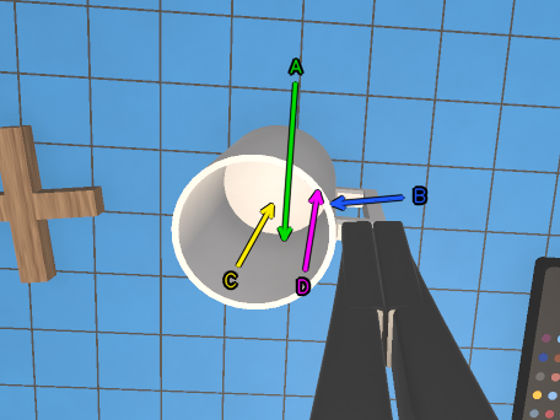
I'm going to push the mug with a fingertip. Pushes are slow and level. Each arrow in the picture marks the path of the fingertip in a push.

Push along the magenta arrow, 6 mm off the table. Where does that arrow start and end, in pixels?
From (305, 269) to (317, 192)

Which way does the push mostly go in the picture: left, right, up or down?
up

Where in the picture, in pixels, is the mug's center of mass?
(279, 200)

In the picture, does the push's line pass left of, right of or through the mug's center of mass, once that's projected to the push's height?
Right of it

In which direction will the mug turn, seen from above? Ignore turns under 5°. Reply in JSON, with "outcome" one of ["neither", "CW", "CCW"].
{"outcome": "CCW"}
